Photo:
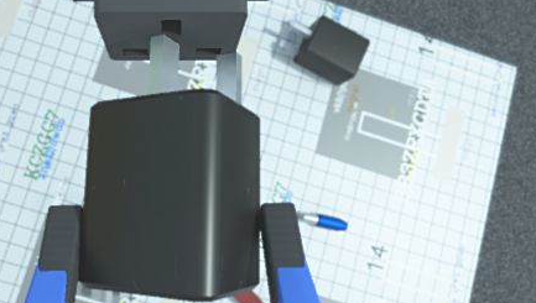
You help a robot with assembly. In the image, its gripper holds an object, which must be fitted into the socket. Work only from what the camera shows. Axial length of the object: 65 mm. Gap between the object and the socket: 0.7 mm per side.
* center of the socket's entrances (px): (171, 39)
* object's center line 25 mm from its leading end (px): (176, 136)
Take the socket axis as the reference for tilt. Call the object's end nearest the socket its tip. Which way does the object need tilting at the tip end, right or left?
Left
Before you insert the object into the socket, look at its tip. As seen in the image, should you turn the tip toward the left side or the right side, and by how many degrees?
The left side, 3 degrees
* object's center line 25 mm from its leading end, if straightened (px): (180, 136)
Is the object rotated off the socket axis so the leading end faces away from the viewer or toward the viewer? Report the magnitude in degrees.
1° toward
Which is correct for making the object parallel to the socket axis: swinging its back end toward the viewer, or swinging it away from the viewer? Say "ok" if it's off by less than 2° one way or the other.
ok
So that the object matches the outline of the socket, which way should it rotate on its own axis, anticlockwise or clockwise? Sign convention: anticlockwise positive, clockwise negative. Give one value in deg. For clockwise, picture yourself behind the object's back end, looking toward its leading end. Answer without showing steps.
-31
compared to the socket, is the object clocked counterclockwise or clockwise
counterclockwise
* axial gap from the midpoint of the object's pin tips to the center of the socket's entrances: 2.7 mm
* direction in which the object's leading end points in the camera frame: [0.03, -0.98, 0.17]
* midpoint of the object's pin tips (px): (179, 49)
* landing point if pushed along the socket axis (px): (179, 40)
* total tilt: 3°
